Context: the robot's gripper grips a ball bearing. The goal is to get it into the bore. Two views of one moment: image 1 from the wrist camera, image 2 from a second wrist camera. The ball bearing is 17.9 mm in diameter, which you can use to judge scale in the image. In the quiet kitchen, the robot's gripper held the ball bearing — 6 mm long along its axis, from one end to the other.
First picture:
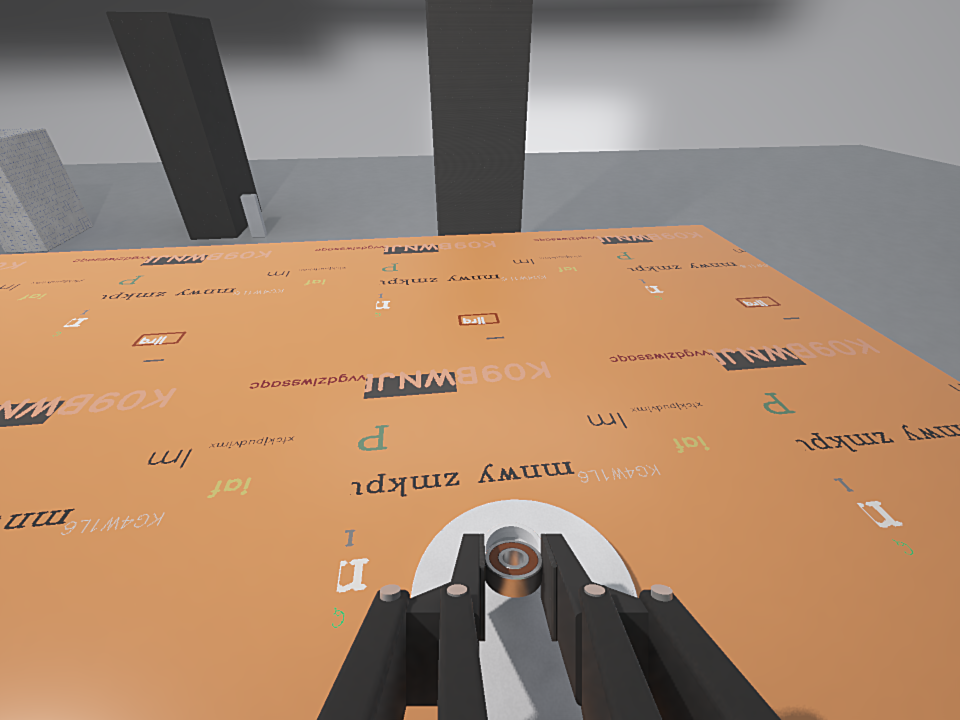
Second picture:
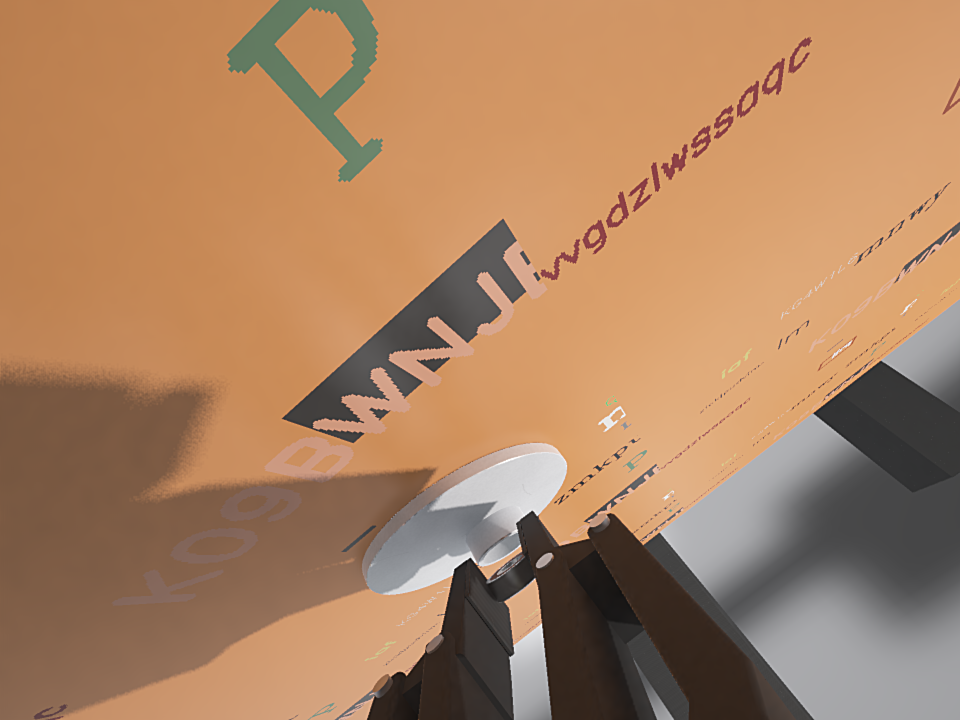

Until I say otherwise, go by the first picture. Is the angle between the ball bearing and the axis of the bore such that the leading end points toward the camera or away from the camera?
toward
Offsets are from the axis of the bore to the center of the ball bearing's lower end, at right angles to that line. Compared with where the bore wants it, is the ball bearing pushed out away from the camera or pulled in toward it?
Pulled in
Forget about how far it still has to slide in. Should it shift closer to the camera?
No
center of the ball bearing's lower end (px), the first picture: [513, 575]
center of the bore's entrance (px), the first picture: [512, 549]
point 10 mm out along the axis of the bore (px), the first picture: [513, 531]
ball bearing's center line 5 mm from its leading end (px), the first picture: [513, 562]
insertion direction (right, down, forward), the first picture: [0.00, 0.82, 0.57]
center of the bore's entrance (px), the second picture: [506, 547]
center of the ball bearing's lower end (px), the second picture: [509, 564]
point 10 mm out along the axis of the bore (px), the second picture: [521, 573]
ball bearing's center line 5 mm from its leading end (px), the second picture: [519, 579]
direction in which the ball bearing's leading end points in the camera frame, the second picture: [-0.57, -0.78, 0.25]
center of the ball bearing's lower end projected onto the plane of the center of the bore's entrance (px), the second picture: [495, 540]
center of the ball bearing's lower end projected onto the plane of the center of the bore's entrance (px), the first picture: [511, 590]
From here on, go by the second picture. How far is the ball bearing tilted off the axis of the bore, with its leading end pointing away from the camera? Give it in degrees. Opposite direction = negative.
-20
